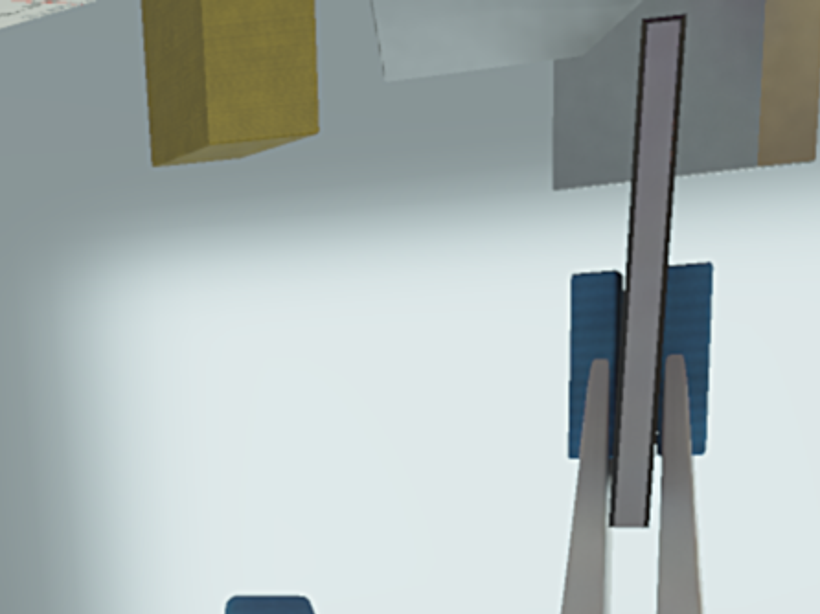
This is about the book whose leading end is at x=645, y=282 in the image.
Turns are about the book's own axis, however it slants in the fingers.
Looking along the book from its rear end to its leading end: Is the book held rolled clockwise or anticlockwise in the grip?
anticlockwise
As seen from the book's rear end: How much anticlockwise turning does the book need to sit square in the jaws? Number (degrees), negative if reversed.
-2
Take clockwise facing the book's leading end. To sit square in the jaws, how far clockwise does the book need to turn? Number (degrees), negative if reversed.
-2
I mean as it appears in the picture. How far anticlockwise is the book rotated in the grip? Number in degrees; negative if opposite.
-2
